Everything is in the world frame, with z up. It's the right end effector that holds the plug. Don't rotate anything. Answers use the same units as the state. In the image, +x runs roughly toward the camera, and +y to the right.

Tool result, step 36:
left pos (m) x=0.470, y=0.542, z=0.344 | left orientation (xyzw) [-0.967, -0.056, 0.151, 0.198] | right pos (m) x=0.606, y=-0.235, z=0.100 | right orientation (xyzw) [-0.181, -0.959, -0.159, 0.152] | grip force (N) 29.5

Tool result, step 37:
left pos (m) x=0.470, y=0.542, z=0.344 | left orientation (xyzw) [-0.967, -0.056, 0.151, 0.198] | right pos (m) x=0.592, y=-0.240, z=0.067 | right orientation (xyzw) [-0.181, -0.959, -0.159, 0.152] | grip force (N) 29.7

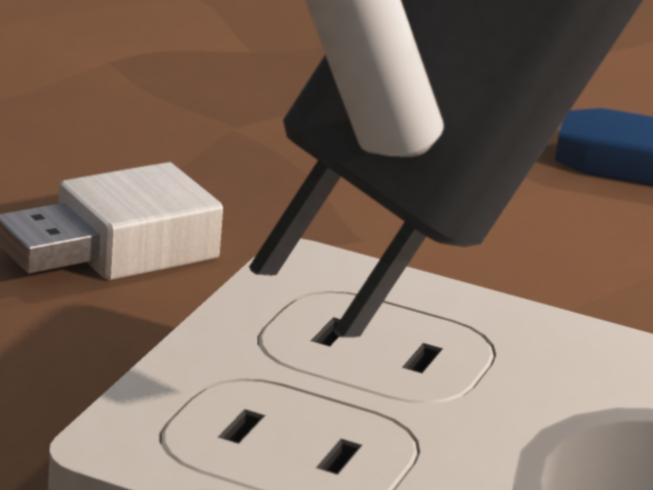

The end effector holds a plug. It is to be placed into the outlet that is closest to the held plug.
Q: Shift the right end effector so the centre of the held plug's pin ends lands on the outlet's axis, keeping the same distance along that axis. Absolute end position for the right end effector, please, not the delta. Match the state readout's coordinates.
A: x=0.596, y=-0.240, z=0.067

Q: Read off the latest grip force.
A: 29.7 N

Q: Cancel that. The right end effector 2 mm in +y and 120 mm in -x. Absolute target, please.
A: x=0.472, y=-0.238, z=0.067
